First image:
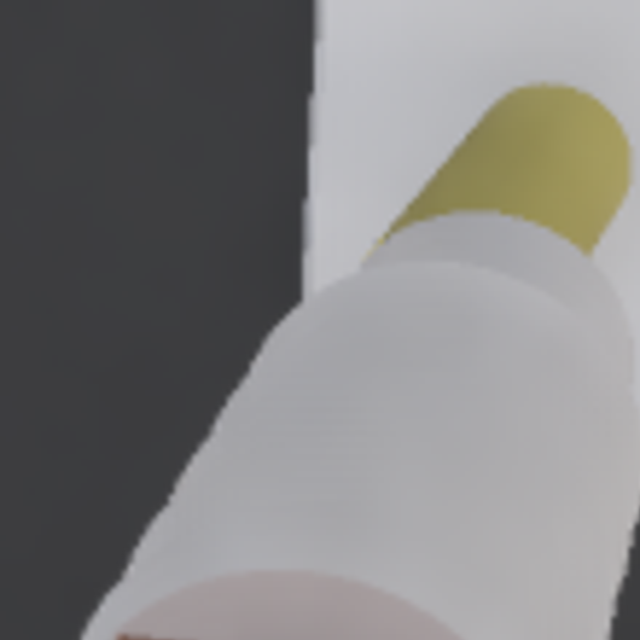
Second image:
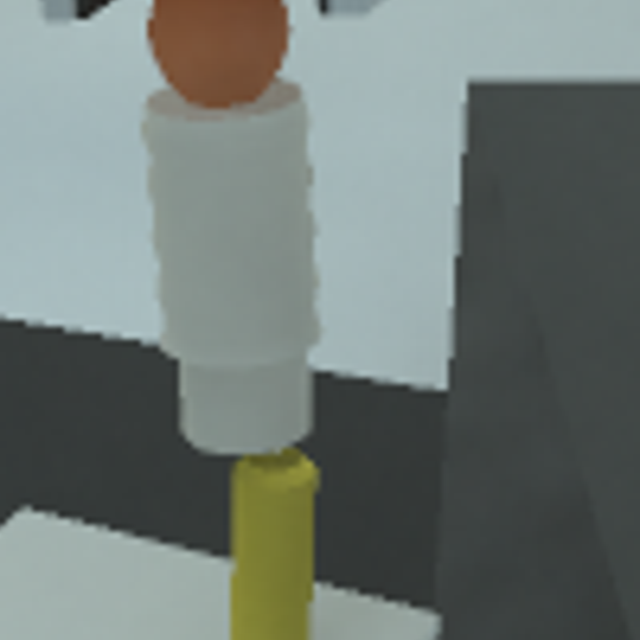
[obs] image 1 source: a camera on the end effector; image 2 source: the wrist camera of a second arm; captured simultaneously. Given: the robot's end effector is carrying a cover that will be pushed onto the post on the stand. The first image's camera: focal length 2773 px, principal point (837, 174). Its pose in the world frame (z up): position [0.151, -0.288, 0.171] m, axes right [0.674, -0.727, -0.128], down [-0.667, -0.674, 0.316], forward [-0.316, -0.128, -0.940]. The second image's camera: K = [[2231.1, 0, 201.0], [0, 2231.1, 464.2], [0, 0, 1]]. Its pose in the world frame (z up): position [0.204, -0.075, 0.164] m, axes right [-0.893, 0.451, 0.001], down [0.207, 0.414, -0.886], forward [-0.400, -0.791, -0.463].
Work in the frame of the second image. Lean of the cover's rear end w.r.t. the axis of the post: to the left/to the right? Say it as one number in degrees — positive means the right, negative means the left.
-4
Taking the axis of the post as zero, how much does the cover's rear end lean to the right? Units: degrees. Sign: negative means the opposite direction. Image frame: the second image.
-4
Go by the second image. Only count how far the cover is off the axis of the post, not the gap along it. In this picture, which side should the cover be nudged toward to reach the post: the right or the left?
It should be nudged toward the right.
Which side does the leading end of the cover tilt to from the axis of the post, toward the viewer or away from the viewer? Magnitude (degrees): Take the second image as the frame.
Toward, 2 degrees
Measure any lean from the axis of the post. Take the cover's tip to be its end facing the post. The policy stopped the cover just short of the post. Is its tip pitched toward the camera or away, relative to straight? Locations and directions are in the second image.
Its tip is pitched toward the camera.
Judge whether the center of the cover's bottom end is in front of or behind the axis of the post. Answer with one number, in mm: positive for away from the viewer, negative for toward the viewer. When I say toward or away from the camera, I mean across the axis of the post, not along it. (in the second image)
1.3
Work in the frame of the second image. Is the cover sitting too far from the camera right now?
Yes
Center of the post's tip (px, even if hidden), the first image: (434, 325)
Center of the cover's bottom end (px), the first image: (484, 353)
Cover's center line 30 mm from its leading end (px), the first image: (371, 618)
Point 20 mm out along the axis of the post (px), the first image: (324, 477)
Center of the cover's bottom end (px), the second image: (248, 429)
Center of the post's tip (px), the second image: (274, 457)
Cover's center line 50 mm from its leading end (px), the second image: (220, 45)
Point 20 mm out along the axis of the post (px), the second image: (277, 313)
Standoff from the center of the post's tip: 3.3 mm
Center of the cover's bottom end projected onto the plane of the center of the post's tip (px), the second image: (247, 452)
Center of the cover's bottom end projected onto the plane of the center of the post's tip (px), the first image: (499, 330)
